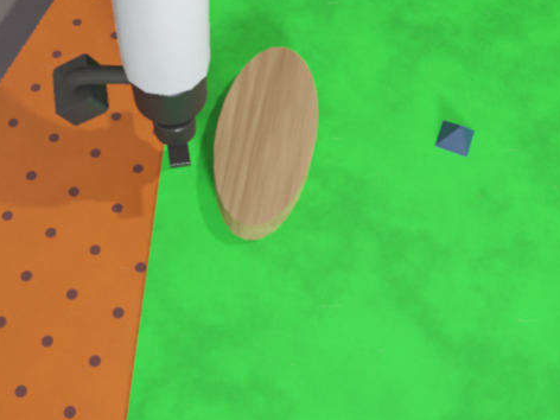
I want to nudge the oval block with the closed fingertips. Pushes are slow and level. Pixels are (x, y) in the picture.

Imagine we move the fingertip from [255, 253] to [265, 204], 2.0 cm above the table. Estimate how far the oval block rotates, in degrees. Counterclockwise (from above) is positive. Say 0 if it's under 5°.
0
